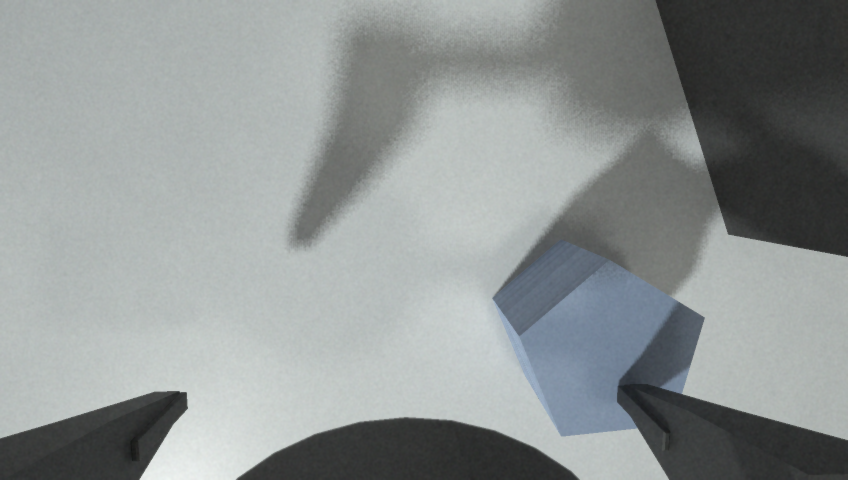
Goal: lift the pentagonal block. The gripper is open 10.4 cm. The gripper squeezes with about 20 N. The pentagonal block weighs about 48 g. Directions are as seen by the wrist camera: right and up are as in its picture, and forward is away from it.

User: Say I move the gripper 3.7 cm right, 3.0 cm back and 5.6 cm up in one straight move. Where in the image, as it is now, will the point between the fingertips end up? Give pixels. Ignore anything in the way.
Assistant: (601, 139)

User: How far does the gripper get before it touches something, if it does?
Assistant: All the way

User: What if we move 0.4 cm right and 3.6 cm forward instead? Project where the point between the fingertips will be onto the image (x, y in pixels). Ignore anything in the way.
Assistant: (422, 360)

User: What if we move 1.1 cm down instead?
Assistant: (405, 440)

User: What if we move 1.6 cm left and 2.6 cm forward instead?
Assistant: (354, 368)

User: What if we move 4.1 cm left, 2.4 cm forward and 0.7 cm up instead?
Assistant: (268, 346)
